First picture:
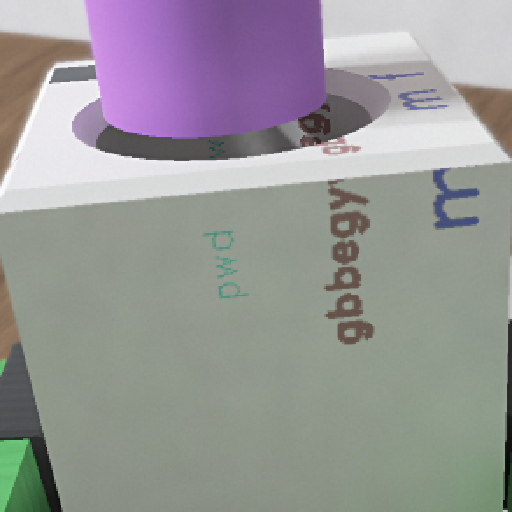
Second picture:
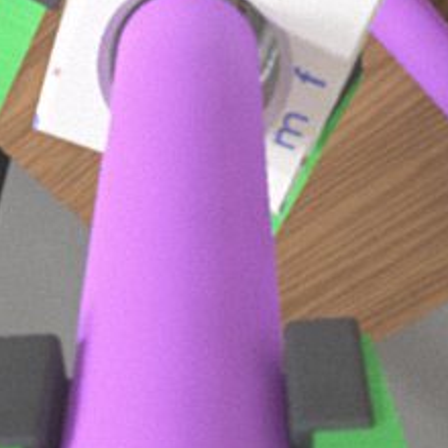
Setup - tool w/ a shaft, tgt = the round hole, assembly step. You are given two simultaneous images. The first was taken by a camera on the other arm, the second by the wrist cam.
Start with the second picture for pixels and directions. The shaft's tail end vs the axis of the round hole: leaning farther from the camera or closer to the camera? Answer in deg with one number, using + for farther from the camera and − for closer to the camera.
-0.1

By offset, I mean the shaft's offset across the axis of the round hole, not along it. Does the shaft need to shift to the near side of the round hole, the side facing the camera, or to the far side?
far

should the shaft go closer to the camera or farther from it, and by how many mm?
farther from the camera, 1.8 mm

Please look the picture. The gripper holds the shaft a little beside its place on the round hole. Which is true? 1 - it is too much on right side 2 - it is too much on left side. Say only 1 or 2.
2
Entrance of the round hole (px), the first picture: [231, 107]
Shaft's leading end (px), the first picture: [215, 102]
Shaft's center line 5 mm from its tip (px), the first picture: [209, 49]
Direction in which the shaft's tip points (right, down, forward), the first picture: [0.06, 0.84, 0.53]
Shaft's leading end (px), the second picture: [188, 60]
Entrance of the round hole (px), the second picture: [194, 71]
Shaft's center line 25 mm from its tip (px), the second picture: [186, 132]
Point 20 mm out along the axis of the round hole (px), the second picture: [192, 128]
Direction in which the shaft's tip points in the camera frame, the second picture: [-0.01, -0.62, 0.79]
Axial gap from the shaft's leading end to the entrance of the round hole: 0.2 mm
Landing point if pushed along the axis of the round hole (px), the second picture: [188, 60]
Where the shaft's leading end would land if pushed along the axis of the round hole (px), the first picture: [215, 104]

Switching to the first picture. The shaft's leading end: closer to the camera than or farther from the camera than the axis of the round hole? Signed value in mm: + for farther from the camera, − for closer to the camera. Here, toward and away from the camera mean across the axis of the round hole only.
1.4

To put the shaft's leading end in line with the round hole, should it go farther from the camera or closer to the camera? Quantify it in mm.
1.4 mm closer
